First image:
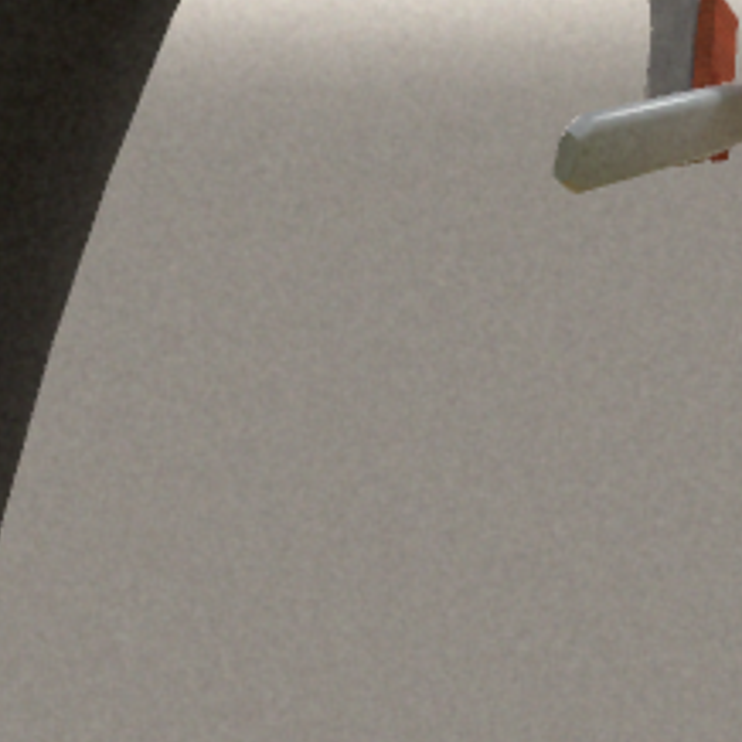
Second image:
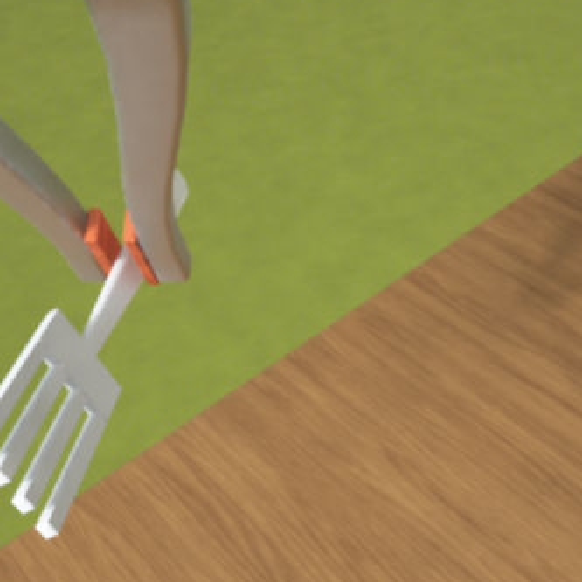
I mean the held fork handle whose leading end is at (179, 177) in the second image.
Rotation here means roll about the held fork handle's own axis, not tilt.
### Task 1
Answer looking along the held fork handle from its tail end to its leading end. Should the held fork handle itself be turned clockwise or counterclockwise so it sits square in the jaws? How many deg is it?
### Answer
clockwise, 28°
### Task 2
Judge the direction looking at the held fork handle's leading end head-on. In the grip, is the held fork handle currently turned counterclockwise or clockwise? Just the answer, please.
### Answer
clockwise
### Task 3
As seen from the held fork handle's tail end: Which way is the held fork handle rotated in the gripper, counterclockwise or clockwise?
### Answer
counterclockwise
